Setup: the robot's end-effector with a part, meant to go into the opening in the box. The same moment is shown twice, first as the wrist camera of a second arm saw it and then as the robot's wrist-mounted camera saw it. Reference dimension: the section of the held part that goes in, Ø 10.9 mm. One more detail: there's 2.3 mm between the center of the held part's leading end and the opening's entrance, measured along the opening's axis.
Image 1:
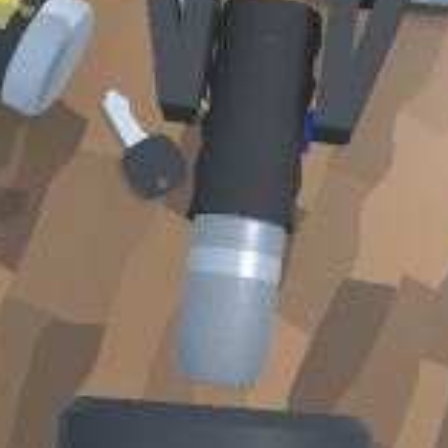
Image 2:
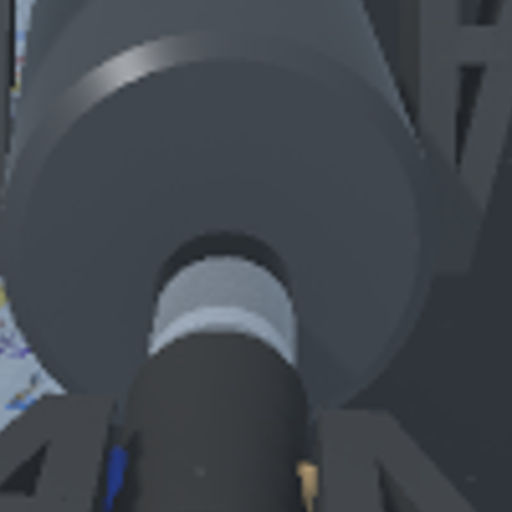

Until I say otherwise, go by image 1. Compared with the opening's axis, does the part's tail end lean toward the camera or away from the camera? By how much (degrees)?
0.0°
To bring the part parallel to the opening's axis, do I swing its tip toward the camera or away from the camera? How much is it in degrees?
0.0°
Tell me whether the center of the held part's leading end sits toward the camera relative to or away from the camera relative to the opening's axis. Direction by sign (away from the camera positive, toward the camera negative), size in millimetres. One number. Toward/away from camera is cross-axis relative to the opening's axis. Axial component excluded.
0
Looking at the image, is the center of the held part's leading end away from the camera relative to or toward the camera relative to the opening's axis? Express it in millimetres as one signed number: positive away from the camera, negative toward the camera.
0
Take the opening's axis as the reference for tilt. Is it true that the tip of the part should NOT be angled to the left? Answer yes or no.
yes
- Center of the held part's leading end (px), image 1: (216, 385)
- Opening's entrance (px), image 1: (215, 405)
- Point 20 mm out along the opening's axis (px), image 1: (228, 234)
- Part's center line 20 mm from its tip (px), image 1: (241, 216)
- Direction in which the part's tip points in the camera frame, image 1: [-0.15, 0.98, -0.14]
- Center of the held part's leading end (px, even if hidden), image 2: (225, 310)
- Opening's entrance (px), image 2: (223, 298)
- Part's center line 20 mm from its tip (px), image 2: (216, 419)
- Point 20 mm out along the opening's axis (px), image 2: (235, 406)
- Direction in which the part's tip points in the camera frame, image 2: [-0.05, -0.21, 0.98]
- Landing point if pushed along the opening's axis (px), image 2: (223, 298)
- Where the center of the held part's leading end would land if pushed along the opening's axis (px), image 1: (214, 405)
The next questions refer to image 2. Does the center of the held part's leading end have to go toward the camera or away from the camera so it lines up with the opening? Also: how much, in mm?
0 mm
